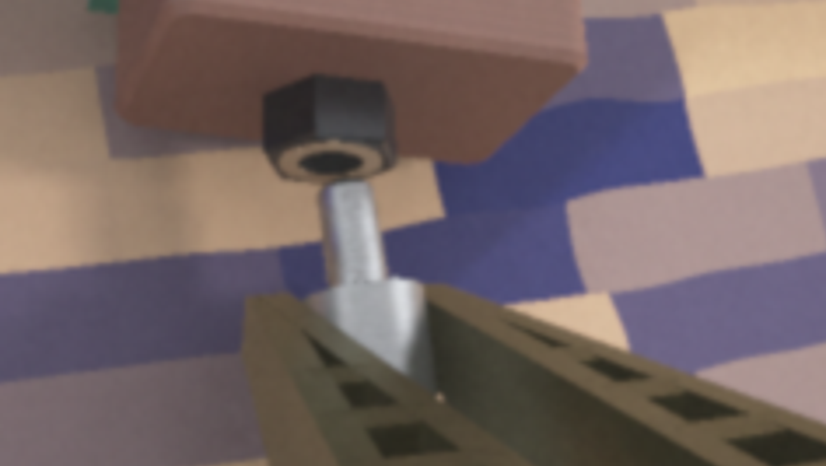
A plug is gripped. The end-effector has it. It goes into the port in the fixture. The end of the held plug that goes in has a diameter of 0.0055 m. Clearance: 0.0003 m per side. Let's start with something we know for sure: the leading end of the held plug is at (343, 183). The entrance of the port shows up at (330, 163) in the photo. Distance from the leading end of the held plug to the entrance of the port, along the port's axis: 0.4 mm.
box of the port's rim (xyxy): [297, 150, 363, 175]
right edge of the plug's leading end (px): (363, 180)
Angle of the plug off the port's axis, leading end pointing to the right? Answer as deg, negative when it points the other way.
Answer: -8
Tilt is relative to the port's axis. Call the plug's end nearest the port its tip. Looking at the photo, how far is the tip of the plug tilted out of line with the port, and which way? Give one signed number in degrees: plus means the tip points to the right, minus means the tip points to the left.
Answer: -8°
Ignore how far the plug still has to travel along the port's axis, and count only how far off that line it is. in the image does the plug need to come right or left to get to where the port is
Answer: left
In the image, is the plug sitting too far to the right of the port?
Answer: Yes
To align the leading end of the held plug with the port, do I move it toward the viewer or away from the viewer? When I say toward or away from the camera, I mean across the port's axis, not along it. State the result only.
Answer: toward
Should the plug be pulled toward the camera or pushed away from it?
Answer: pulled
